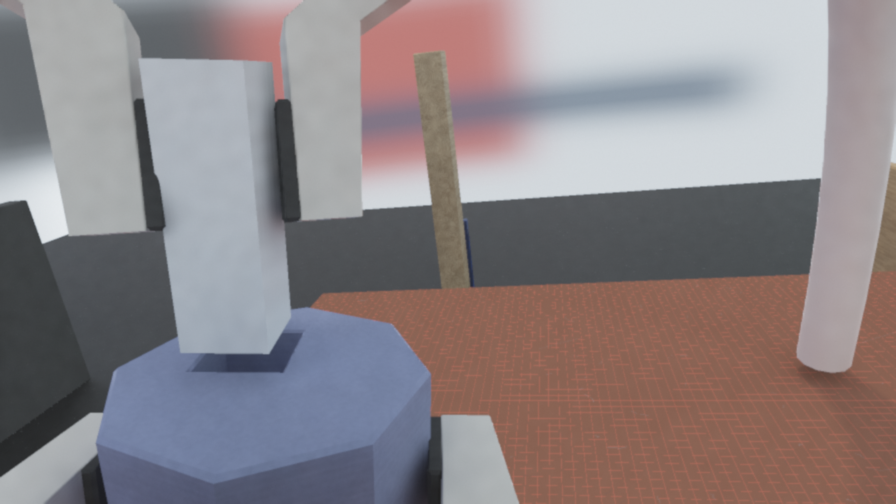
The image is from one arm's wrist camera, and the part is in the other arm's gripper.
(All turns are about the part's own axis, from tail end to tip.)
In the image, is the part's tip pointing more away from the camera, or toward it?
away
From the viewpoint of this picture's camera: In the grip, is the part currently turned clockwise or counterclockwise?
clockwise
